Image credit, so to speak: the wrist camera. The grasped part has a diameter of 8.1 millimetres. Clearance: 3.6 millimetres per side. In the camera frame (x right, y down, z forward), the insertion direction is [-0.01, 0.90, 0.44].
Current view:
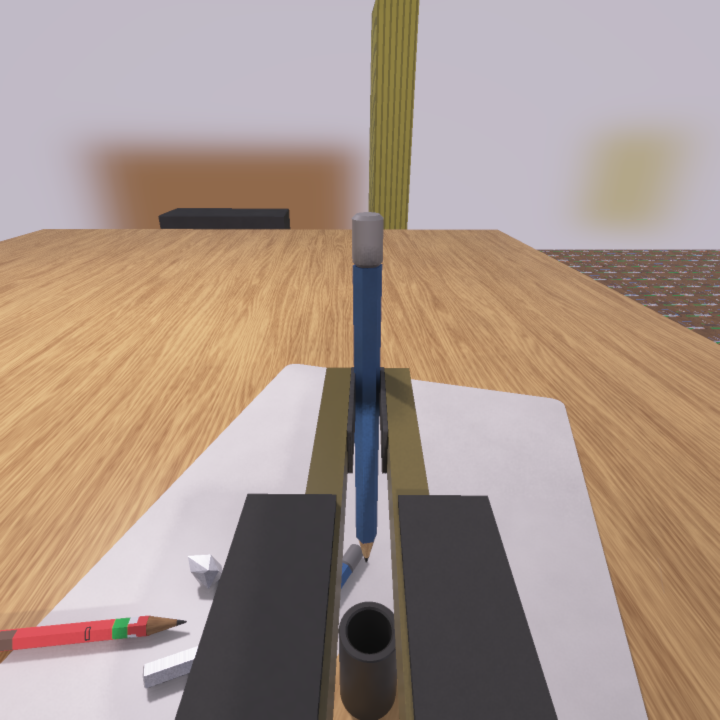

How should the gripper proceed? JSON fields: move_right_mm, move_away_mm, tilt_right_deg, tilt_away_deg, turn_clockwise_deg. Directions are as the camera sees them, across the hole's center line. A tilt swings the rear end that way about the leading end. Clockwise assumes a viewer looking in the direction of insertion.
{"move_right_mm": 1.7, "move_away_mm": -24.9, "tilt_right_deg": 1, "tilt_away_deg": 2, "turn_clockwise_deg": 0}
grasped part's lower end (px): (366, 561)
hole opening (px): (369, 629)
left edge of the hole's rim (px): (347, 628)
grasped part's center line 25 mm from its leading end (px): (366, 515)
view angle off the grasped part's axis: 38 degrees
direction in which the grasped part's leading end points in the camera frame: [0.00, 0.89, 0.46]
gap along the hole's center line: 3.0 mm
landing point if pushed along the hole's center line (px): (366, 566)
